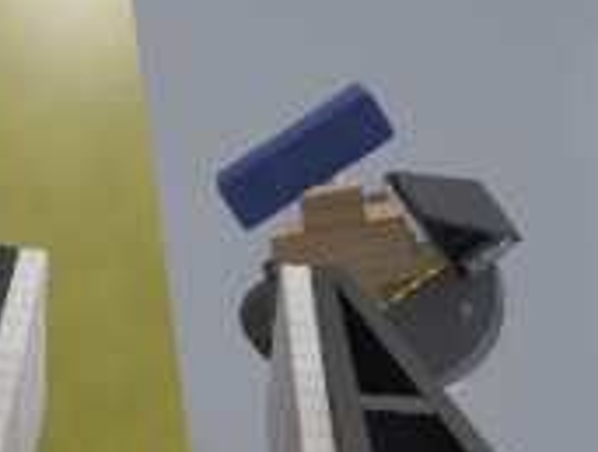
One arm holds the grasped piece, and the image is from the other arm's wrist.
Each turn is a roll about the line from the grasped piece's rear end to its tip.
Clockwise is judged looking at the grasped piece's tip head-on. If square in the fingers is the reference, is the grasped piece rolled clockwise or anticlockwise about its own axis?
clockwise
